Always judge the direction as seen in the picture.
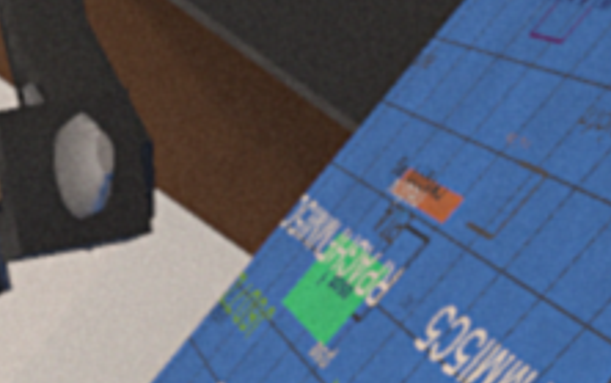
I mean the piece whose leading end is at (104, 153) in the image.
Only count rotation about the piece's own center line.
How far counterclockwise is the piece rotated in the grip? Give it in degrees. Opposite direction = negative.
-16
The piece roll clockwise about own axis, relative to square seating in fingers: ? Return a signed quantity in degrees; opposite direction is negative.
16
